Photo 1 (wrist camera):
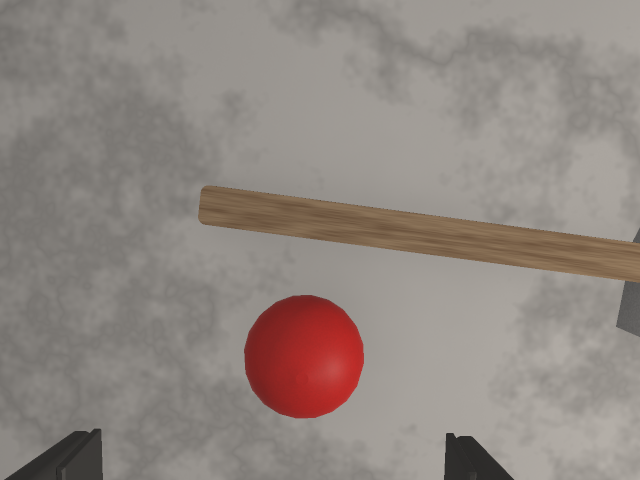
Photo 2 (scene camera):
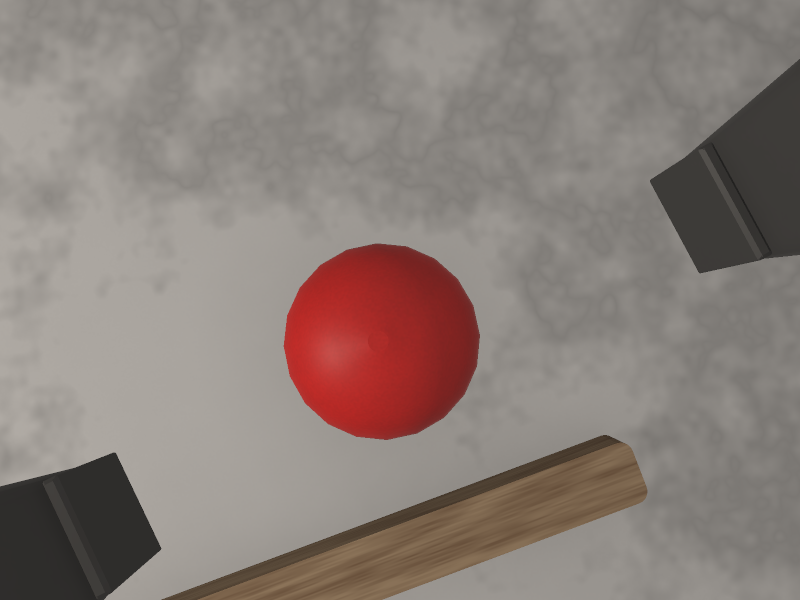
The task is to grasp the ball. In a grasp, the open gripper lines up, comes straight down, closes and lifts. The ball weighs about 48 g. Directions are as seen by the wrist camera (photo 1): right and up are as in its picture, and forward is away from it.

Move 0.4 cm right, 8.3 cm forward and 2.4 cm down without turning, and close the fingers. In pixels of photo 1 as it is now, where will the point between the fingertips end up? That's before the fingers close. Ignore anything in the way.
(302, 420)

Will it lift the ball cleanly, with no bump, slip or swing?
No.

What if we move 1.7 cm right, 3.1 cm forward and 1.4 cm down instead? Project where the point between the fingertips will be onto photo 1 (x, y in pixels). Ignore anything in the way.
(337, 455)

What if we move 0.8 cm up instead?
(274, 428)
